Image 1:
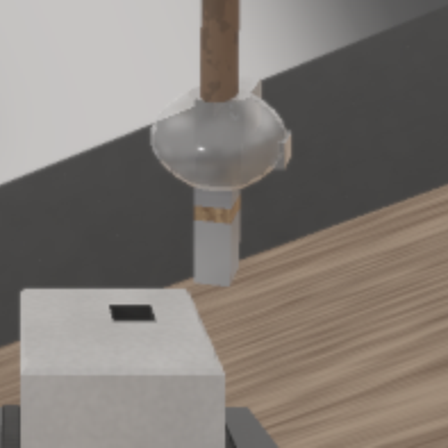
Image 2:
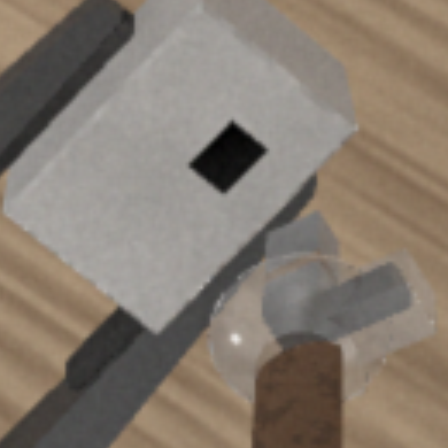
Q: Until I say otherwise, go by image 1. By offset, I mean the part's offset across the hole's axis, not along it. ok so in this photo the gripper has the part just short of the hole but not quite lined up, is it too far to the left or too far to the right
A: too far to the right
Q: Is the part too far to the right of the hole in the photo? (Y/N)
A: Y
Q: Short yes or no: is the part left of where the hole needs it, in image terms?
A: No
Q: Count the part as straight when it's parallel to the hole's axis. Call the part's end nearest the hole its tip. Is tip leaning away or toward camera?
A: away
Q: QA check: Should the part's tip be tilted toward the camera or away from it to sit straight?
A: The tip should be tilted 7° toward the camera.
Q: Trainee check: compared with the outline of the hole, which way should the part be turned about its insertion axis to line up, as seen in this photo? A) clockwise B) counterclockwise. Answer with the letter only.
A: B
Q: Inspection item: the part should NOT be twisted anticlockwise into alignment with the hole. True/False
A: False
